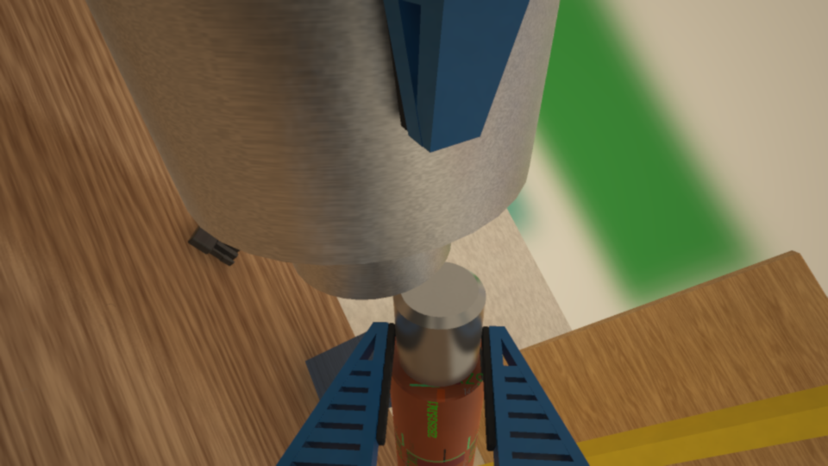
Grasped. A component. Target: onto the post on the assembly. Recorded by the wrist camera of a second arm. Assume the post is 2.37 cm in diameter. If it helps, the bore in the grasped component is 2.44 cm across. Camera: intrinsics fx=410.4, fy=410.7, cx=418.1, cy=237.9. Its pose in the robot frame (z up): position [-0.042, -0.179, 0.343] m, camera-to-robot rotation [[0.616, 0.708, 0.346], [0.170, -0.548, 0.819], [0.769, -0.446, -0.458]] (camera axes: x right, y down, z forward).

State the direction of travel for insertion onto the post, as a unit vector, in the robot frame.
[0.78, 0.08, -0.62]

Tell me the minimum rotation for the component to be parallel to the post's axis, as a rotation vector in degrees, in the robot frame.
[-2, 0, -2]

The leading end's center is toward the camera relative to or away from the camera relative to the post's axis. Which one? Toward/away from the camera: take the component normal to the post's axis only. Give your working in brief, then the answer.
Leading end at (372, 240), post at (439, 287)
Gap along the axis ≈ 20.3 mm
Pushed straight on, it lands at (379, 306)
Its miss has a component of 16.7 px toward the camera
Scale that way ≈ 2.96 px/mm
Offset = 16.7 / 2.96 = 5.6 mm
Answer: toward

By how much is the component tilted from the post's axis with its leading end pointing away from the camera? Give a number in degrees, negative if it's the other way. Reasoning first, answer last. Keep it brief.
Leading end at (372, 240)
30 mm back along its center line: (354, 100)
If it were straight, that would be at (356, 96)
The difference has a component of 3.3 px toward the camera
At about 2.19 px/mm, that's 3.3 / 2.19 = 1.5 mm
Its back end leans asin(1.5 / 30) = 3° that way, so its leading end points away from the camera
Answer: 3
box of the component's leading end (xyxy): [291, 194, 450, 300]
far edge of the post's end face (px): (436, 261)
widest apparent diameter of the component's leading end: 161 px
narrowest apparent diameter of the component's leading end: 105 px
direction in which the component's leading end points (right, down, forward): [0.02, 0.75, 0.66]
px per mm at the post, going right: 4.0
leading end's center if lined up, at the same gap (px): (440, 221)
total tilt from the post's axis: 3°
